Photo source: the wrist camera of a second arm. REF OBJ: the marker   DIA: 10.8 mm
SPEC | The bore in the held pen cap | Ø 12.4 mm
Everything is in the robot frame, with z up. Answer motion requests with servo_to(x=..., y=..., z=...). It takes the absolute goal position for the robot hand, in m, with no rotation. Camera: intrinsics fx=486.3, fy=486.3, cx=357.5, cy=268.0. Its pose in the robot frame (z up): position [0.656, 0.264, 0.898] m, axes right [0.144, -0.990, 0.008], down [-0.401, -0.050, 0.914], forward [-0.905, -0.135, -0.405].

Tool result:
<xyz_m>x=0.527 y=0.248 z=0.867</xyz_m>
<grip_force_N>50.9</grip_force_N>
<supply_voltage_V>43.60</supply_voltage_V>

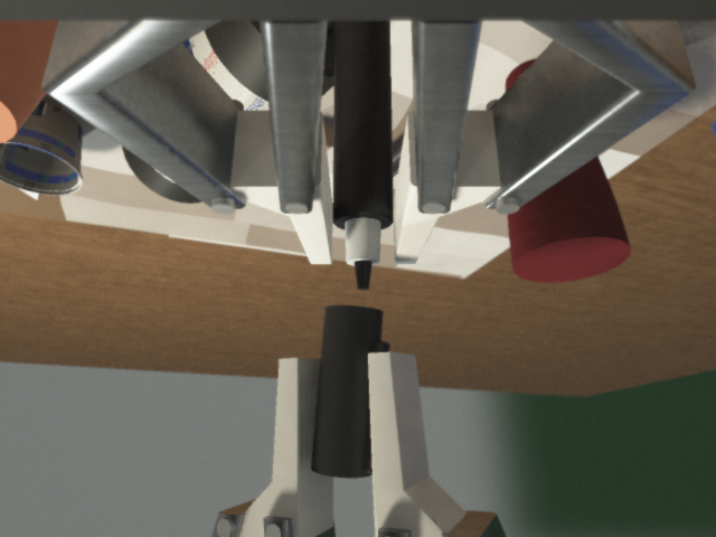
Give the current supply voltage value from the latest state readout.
43.60 V

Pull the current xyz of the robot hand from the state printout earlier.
x=0.527 y=0.248 z=0.867
